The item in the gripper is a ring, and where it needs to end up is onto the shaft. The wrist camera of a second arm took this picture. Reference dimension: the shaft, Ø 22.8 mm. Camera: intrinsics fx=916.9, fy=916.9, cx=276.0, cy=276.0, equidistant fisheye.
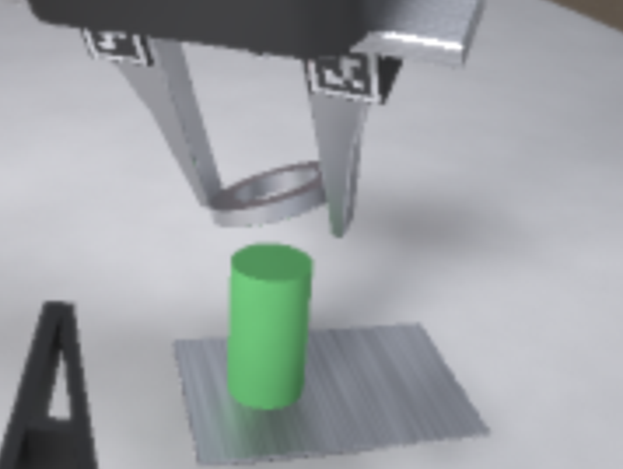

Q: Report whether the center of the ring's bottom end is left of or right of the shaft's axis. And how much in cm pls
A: right, 0.1 cm
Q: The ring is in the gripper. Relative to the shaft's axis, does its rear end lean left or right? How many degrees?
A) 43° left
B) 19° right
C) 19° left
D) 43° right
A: C
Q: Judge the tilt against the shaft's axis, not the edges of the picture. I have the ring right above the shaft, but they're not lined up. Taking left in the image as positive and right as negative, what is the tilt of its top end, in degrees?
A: 19°
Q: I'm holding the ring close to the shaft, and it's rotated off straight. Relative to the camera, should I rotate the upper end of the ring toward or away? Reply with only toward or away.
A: toward
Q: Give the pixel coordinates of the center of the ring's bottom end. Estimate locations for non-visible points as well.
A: (280, 201)
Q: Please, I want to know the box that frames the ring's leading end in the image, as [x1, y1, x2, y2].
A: [212, 176, 347, 228]
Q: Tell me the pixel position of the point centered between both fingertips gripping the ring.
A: (275, 212)
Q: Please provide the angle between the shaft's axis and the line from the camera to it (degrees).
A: 62°
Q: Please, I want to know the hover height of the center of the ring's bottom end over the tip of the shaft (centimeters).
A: 1.7 cm
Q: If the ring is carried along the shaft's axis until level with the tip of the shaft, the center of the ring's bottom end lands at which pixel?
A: (276, 257)
